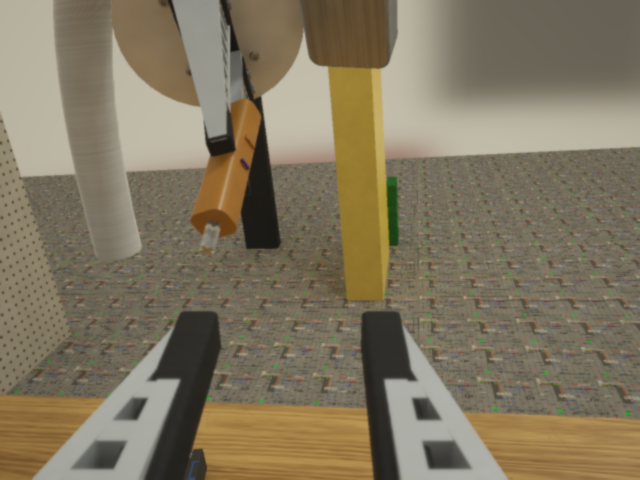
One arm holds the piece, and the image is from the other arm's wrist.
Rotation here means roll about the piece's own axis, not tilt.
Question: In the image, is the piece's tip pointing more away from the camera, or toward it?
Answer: Toward

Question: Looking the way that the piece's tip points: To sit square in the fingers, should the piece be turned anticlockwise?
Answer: Yes
